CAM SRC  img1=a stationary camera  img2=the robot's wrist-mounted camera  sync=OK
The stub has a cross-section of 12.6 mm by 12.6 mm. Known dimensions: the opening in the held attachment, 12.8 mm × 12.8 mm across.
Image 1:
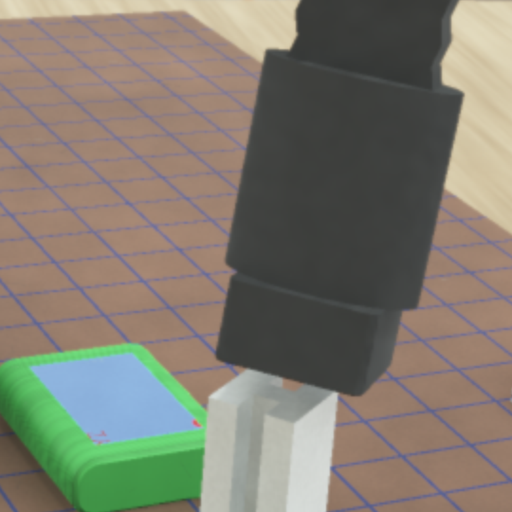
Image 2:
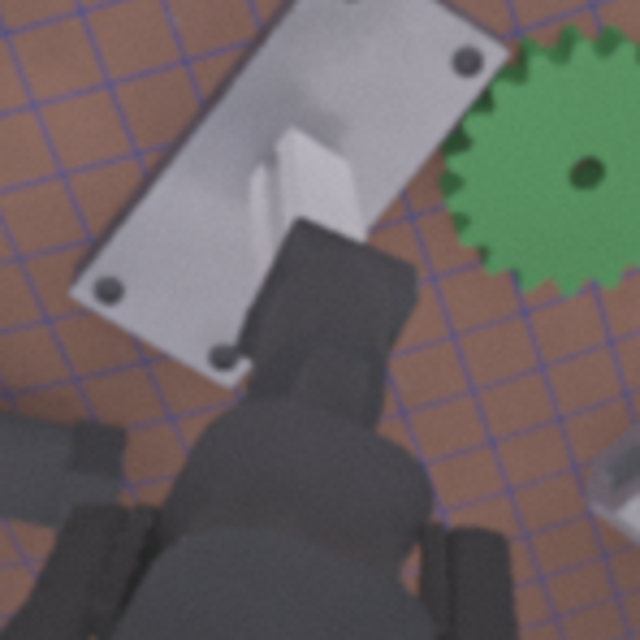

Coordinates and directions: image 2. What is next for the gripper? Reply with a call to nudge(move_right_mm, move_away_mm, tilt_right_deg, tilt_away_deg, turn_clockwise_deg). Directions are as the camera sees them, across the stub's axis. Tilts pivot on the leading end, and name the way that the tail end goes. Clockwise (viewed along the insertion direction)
nudge(-2.0, 3.1, 7, 9, 12)
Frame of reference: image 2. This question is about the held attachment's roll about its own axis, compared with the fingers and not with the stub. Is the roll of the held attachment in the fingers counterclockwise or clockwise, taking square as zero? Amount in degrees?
Clockwise, 23°
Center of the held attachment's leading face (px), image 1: (304, 362)
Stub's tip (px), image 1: (274, 392)
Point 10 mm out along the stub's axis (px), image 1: (280, 323)
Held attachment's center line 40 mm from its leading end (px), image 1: (367, 58)
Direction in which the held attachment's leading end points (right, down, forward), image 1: [-0.20, 0.95, 0.24]
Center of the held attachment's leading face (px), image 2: (330, 295)
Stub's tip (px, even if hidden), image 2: (316, 298)
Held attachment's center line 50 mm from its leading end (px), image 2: (299, 463)
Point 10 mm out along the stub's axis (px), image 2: (321, 332)
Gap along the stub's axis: 5.2 mm
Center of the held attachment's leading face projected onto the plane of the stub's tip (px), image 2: (327, 278)
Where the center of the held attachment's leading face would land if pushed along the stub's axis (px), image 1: (301, 398)
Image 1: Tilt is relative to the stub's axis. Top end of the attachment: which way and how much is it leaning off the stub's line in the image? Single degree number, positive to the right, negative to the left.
6°
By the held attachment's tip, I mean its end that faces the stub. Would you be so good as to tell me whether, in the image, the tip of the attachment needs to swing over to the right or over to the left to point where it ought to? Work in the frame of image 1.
It needs to swing 6° over to the right.
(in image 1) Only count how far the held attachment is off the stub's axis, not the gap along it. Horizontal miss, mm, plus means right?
3.6 mm
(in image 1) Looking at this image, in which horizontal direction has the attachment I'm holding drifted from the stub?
To the right.
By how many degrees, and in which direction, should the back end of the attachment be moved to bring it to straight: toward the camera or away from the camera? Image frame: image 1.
10°, toward the camera
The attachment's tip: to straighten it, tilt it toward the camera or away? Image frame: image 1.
Away, by 10°.
